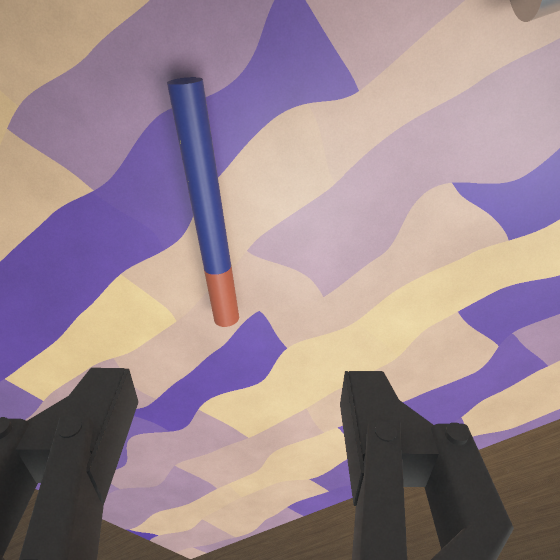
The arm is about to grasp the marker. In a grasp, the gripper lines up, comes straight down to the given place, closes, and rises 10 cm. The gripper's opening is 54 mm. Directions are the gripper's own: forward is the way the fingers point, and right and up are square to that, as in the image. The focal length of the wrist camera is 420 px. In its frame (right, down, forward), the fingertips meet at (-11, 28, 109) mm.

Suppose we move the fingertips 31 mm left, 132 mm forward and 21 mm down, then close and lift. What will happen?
It's held firmly, and lifts cleanly.

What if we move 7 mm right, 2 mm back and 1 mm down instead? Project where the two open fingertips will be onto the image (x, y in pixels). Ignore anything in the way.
(161, 394) and (371, 396)

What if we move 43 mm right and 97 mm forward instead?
(293, 215) and (413, 217)

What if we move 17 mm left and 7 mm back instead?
(57, 405) and (276, 408)

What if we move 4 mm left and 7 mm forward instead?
(127, 365) and (324, 367)

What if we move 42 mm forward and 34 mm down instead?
(181, 357) and (320, 358)

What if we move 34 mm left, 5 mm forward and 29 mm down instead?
(48, 432) and (222, 434)

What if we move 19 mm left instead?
(59, 384) and (267, 387)

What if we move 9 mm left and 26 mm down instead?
(119, 442) and (302, 444)
